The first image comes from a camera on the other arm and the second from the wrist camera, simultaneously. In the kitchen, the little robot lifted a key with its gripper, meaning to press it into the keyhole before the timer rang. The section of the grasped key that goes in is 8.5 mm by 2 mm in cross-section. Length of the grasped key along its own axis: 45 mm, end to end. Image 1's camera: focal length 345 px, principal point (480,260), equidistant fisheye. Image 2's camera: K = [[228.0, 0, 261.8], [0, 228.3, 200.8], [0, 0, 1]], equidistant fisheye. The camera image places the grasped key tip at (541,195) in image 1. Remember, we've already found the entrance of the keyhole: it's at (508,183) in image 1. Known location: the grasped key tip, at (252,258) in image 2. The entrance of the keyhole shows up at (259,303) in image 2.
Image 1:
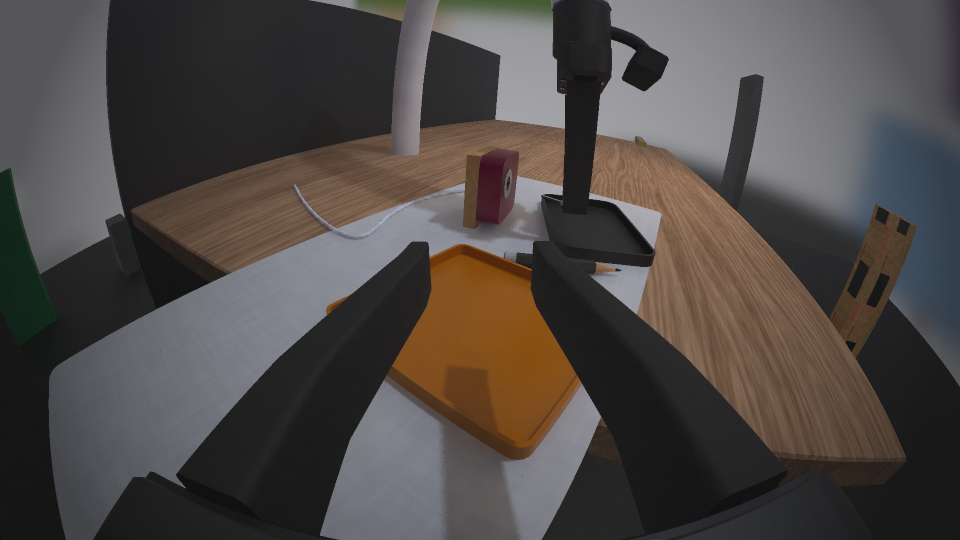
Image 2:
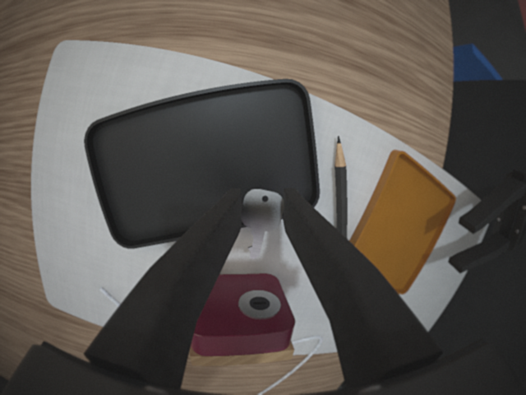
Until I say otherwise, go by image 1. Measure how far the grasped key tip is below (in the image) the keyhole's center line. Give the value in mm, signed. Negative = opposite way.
6.2
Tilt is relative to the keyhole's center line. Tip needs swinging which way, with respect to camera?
Toward the camera.
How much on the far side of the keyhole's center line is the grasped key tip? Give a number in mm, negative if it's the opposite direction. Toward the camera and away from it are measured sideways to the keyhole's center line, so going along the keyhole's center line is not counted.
7.9
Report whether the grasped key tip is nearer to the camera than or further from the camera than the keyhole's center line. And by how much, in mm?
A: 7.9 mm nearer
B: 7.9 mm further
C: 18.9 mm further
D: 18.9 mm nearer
B
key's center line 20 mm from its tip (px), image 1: (560,202)
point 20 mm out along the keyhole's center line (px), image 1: (528,187)
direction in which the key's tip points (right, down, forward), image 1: [-0.88, -0.35, 0.32]
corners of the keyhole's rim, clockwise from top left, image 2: (253,302), (265,301), (266,303), (253,304)
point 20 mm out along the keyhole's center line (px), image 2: (261,280)
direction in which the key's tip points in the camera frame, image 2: [-0.21, 0.97, 0.16]
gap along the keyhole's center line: 32.9 mm
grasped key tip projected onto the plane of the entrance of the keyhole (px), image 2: (249,296)
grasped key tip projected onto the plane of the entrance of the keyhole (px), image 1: (508,190)
